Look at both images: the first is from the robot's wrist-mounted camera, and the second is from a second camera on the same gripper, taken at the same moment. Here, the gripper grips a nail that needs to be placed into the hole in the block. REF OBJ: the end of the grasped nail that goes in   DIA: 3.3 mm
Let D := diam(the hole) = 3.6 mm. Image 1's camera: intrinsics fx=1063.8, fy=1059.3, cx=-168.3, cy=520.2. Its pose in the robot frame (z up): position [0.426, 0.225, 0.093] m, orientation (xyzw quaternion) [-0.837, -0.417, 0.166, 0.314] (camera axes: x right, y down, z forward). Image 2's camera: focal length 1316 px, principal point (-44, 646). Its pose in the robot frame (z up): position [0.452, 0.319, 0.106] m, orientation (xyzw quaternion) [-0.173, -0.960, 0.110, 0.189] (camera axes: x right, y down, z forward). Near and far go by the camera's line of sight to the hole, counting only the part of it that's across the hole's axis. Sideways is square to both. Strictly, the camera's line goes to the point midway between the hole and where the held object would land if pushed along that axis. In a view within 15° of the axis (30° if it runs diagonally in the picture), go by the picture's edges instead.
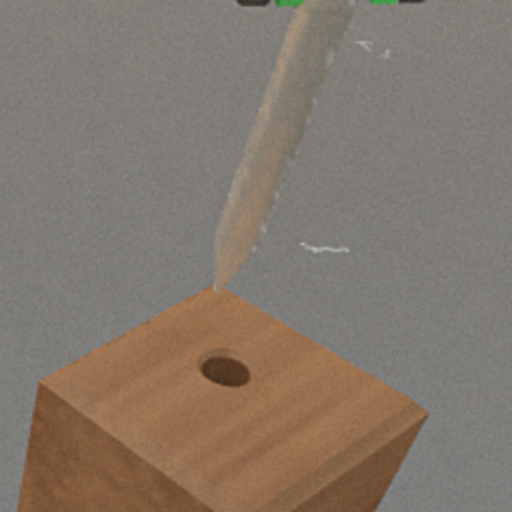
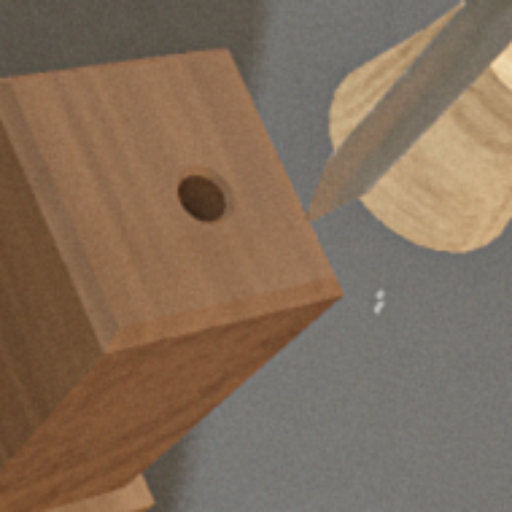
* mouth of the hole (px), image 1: (227, 367)
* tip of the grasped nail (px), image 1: (217, 290)
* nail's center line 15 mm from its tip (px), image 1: (284, 113)
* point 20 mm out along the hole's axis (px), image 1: (312, 116)
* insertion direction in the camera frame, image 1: [0.02, 0.66, 0.75]
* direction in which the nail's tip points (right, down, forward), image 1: [-0.02, 0.62, 0.78]
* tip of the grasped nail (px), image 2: (308, 218)
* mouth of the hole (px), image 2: (205, 194)
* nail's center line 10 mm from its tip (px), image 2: (395, 123)
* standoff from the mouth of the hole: 2.2 mm
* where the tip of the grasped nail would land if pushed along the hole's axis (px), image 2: (290, 236)
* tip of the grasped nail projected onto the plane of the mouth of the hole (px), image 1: (210, 313)
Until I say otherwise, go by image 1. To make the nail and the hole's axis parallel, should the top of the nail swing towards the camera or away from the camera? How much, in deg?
2 degrees away
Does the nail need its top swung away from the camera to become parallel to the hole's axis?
yes
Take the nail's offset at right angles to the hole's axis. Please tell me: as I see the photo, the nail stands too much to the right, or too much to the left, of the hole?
Too much to the left
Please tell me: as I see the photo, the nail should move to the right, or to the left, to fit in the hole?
To the right
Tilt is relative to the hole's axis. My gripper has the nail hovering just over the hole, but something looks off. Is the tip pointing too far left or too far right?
Too far left.
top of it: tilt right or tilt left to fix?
left
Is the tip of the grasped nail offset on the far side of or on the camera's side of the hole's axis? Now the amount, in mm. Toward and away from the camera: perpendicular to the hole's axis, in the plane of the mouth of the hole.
6.2 mm to the far side
